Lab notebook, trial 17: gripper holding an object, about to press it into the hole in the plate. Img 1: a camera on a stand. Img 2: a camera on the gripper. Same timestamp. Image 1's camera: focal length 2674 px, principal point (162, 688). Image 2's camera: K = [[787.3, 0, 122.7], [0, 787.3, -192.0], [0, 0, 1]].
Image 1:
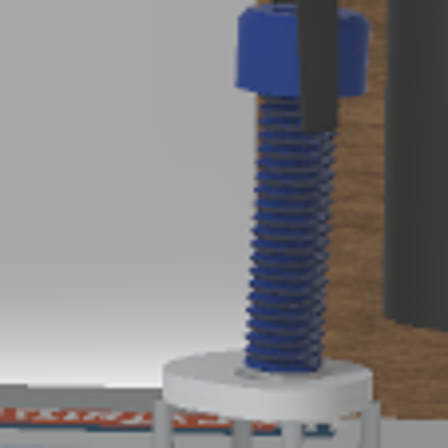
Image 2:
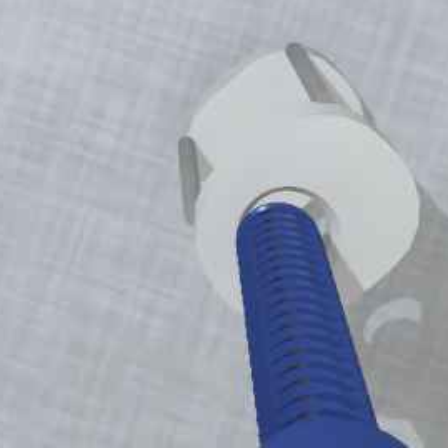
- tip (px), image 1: (282, 365)
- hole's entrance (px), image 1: (283, 372)
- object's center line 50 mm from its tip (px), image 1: (295, 158)
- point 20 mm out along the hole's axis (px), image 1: (284, 290)
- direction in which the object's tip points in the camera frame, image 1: [-0.05, 0.94, 0.34]
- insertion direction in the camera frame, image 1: [0.01, 0.95, 0.31]
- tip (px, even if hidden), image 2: (278, 241)
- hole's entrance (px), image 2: (289, 238)
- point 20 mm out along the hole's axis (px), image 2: (306, 293)
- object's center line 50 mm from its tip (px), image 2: (317, 426)
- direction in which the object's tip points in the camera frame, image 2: [0.07, -0.07, 1.00]
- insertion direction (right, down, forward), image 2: [0.03, -0.02, 1.00]
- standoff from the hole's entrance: 2.1 mm
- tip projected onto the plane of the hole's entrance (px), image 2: (277, 236)
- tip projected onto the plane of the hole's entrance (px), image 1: (282, 374)
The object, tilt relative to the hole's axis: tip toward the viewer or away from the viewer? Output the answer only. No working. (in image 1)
away
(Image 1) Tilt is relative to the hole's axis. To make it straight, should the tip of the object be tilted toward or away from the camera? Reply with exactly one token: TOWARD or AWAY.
TOWARD
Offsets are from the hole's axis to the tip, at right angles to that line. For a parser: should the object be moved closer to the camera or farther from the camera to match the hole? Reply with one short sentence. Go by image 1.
It should be moved farther from the camera.
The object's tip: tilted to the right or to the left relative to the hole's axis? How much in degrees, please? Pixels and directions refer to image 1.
left, 3 degrees
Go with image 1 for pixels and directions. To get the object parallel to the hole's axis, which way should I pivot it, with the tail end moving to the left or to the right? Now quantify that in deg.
left, 3 degrees
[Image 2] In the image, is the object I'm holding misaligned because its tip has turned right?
Yes
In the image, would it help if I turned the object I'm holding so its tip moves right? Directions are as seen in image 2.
No
